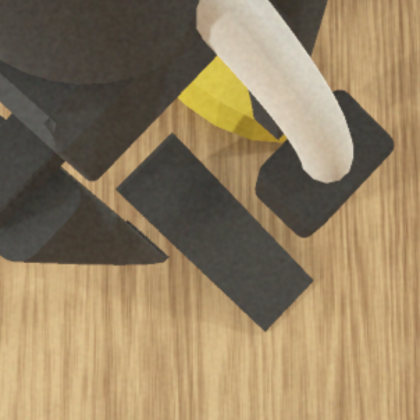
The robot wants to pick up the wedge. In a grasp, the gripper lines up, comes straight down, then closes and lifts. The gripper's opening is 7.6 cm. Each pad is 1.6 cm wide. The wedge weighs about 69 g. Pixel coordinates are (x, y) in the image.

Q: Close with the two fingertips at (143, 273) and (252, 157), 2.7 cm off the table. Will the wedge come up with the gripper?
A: Yes.
